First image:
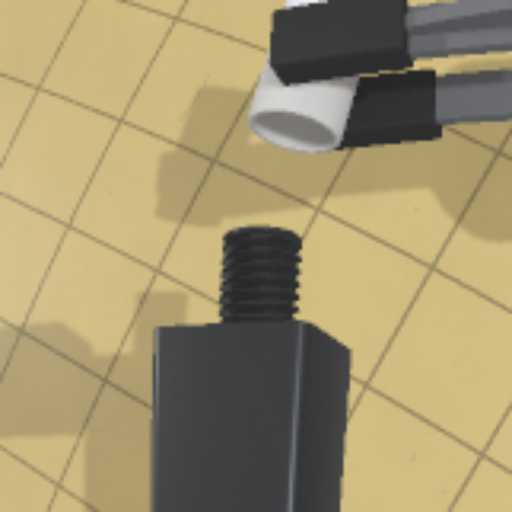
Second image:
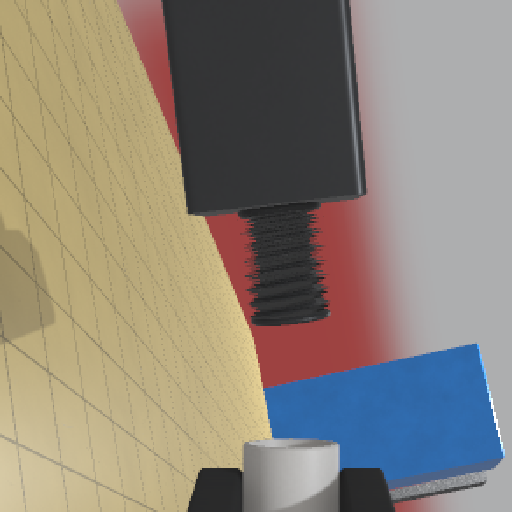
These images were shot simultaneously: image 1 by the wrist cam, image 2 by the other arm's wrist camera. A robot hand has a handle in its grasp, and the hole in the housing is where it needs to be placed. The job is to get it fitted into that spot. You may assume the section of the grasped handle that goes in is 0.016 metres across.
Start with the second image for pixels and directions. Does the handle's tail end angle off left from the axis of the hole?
yes

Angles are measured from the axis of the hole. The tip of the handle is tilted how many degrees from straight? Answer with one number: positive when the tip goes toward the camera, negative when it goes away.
-10°

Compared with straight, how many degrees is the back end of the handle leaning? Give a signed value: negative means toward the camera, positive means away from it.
-10°

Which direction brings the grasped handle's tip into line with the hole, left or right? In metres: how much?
0.0000 m

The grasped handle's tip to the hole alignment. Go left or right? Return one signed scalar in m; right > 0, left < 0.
0.0000
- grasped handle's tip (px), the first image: [262, 236]
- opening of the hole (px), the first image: [293, 132]
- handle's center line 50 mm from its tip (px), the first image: [249, 491]
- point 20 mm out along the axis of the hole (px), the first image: [267, 219]
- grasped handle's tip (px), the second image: [291, 320]
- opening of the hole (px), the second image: [291, 443]
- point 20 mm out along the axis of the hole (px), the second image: [291, 339]
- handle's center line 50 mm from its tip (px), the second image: [259, 22]
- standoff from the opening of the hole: 0.0237 m
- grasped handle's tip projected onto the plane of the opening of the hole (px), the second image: [291, 443]
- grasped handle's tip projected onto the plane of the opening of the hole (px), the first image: [293, 132]

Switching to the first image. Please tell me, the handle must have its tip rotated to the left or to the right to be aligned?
To the right.

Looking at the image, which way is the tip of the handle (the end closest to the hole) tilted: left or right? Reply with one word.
left
